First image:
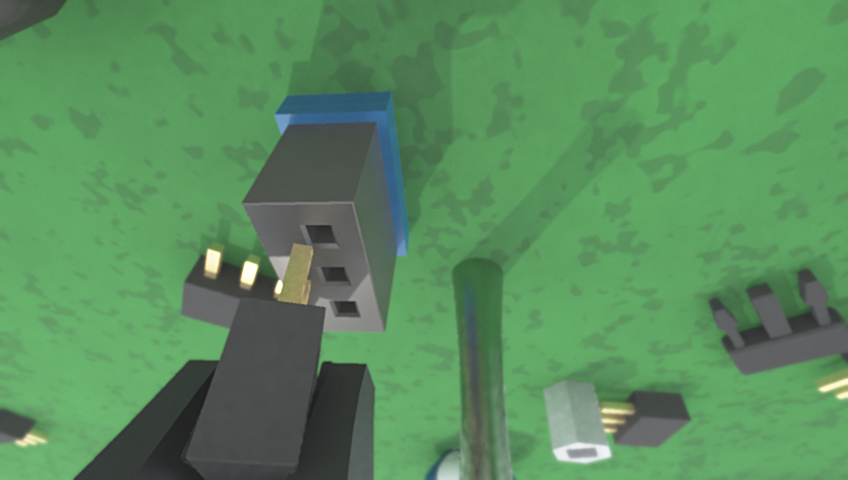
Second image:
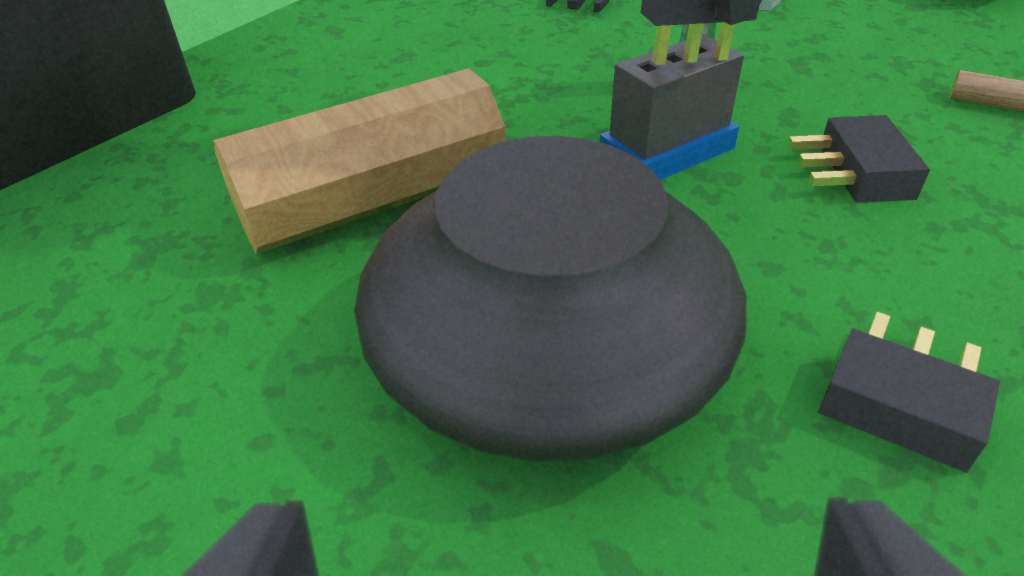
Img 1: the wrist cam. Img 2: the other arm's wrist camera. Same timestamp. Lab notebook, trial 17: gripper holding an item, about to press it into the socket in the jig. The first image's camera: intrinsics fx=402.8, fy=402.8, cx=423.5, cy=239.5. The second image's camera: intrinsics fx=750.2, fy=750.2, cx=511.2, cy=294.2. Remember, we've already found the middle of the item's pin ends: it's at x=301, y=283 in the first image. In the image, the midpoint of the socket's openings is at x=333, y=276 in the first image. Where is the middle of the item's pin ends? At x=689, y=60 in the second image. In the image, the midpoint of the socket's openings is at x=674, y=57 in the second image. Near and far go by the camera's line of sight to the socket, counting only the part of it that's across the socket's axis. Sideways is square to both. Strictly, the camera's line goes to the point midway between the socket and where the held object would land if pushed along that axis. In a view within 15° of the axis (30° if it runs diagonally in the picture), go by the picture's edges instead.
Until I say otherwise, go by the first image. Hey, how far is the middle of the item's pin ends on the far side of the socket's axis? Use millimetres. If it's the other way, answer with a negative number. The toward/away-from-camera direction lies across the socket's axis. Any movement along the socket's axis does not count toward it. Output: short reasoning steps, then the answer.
The first image: leading end at x=301, y=283, socket at x=333, y=276
The second image: leading end at x=689, y=60, socket at x=674, y=57
Let g be the gap along the axis, d the offset away from the first image's camera, and s the offset to the right in the first image
s ≈ -6.0 mm
In the first image it looks 3.2 mm out along the axis: 0.79 g + 0.61 d + 0.03 s = 3.2
In the second image it looks 5.5 mm across the axis (right is positive): 0.94 d - 0.34 s = 5.5
Solving: g = 1.4 mm, d = 3.7 mm
Final answer: 3.7
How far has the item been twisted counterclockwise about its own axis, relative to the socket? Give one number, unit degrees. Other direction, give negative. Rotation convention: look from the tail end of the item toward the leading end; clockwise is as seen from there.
-18
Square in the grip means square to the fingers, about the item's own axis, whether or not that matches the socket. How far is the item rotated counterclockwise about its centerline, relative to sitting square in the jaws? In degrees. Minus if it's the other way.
-18
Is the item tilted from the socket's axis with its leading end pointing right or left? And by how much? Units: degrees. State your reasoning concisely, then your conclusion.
Leading end at x=301, y=283
30 mm back along its center line: x=266, y=431
If it were straight, that would be at x=251, y=426
The difference has a component of 15.4 px right
At about 6.21 px/mm, that's 15.4 / 6.21 = 2.5 mm
Its tail end leans asin(2.5 / 30) = 5° that way, so its leading end points left
Final answer: Left, 5 degrees
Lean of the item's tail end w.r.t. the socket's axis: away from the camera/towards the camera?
Away
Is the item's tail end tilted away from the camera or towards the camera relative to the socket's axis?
Away
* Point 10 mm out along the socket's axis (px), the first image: x=322, y=315
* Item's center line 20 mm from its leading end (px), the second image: x=700, y=2
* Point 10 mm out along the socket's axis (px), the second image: x=677, y=30
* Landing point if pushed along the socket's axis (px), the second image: x=689, y=64
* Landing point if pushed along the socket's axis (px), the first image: x=303, y=278
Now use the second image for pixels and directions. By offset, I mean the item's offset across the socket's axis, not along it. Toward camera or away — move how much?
4.3 mm away from the camera.
